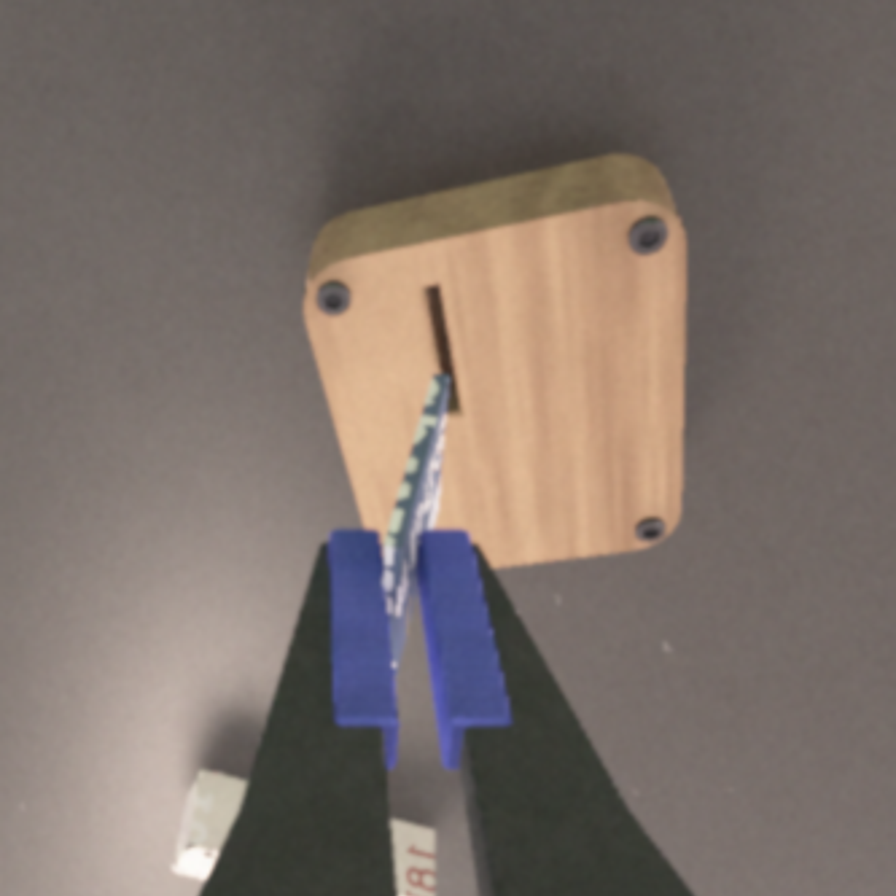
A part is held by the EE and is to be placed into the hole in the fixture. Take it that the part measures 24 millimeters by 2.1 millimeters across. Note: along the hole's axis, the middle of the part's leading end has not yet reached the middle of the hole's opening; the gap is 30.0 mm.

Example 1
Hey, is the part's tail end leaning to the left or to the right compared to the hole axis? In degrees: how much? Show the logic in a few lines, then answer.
Leading end at [436, 444]
30 mm back along its center line: [393, 603]
If it were straight, that would be at [439, 600]
The difference has a component of 46.7 px to the left
At about 8.4 px/mm, that's 46.7 / 8.4 = 5.6 mm
Its tail end leans asin(5.6 / 30) = 11° that way, so its leading end points to the right
Final answer: Left, 11°
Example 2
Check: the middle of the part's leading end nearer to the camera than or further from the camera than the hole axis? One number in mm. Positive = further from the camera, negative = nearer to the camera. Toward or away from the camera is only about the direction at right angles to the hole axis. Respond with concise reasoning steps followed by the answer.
Leading end at [436, 444], hole at [444, 354]
Gap along the axis ≈ 30.0 mm
Pushed straight in, it lands at [433, 328]
Its miss has a component of 26.4 px nearer to the camera
Scale that way ≈ 5.42 px/mm
Offset = 26.4 / 5.42 = 4.9 mm
Final answer: -4.9
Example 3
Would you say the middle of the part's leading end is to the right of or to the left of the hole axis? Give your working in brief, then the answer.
Leading end at [436, 444], hole at [444, 354]
Gap along the axis ≈ 30.0 mm
Pushed straight in, it lands at [433, 328]
Its miss has a component of 9.9 px to the left
Scale that way ≈ 6.26 px/mm
Offset = 9.9 / 6.26 = 1.6 mm
Final answer: Left
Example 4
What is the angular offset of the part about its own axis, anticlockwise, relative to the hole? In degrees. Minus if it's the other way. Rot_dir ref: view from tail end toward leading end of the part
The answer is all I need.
-13
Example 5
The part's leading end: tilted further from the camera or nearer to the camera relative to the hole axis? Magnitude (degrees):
Nearer, 2°
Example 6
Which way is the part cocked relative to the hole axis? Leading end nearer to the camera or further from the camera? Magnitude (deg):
Nearer, 2°
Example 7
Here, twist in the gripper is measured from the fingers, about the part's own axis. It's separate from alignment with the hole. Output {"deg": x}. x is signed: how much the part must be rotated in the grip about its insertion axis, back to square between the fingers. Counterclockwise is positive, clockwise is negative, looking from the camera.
{"deg": -2}
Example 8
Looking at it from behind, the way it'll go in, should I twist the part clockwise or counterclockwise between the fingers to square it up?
clockwise
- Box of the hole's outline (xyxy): [424, 285, 461, 415]
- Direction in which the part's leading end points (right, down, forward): [0.26, -0.75, 0.61]
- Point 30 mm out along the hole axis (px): [448, 471]
